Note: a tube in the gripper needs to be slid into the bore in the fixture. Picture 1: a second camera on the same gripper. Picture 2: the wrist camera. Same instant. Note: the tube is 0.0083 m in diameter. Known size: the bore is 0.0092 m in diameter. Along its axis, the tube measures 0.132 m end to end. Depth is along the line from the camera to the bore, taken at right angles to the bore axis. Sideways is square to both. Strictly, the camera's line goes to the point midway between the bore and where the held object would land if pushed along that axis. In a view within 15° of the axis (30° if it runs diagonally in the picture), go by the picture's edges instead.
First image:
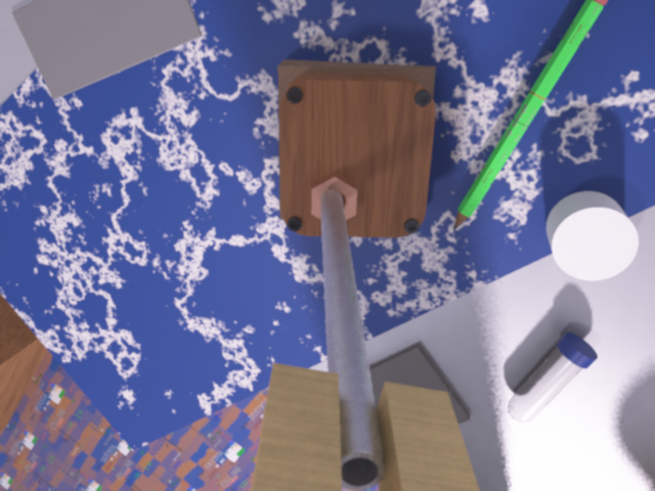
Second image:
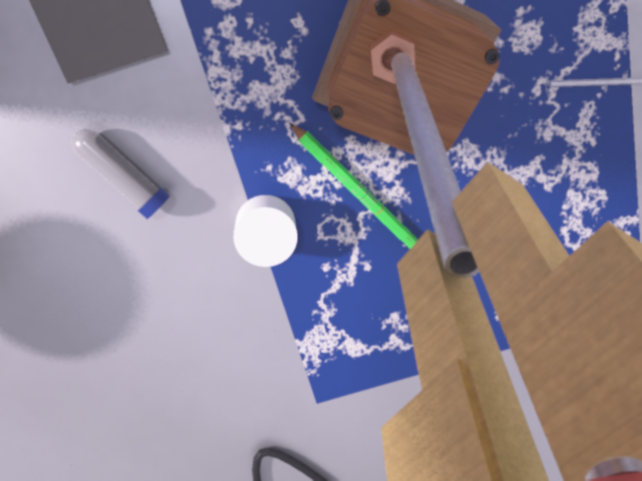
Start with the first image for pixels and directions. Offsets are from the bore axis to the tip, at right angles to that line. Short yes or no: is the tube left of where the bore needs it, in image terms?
Yes
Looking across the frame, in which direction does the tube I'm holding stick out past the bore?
To the left.
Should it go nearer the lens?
No
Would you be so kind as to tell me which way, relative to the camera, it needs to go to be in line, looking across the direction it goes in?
Away from the camera
